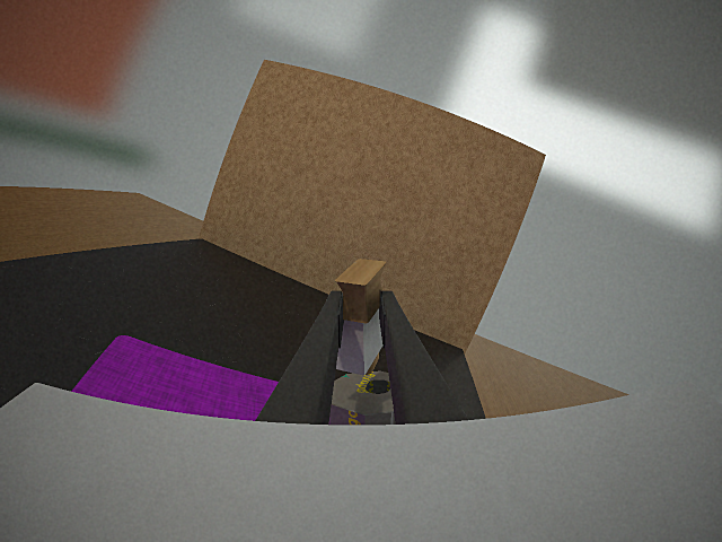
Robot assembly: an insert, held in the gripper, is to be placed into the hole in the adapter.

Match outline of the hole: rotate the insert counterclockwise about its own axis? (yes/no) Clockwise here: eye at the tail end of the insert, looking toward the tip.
Yes
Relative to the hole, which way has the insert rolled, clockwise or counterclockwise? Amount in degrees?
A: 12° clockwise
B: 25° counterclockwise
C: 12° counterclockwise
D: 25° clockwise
A
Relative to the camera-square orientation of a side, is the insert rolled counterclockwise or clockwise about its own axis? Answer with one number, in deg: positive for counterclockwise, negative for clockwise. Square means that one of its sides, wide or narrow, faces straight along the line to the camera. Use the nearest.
-23
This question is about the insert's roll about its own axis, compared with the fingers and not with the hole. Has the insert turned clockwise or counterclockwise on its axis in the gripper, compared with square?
Clockwise
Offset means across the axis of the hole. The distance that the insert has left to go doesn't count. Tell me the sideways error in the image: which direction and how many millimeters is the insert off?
Left, 6.1 mm
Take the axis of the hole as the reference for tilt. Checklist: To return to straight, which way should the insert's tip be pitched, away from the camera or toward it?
The tip should be pitched 16° toward the camera.
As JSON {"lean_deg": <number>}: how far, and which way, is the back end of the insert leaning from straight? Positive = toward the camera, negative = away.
{"lean_deg": 16}
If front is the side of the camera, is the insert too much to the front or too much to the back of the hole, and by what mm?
Too much to the back, 2.2 mm.
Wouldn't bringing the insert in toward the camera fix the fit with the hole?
Yes
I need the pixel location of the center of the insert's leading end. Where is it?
(366, 369)
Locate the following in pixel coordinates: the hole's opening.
(378, 386)
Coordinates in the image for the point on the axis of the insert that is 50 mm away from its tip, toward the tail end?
(362, 282)
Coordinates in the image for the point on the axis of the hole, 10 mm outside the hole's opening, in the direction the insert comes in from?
(378, 369)
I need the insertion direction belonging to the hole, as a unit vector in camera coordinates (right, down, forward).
[0.00, 0.99, 0.12]
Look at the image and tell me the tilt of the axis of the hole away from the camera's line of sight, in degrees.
65°
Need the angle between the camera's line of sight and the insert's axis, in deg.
51°
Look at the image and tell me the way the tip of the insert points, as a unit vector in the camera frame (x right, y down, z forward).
[0.05, 0.92, 0.39]
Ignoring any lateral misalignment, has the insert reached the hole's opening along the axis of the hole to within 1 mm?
No
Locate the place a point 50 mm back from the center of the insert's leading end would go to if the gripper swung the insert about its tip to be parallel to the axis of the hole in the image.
(367, 273)
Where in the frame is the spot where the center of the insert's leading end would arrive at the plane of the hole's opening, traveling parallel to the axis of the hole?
(366, 384)
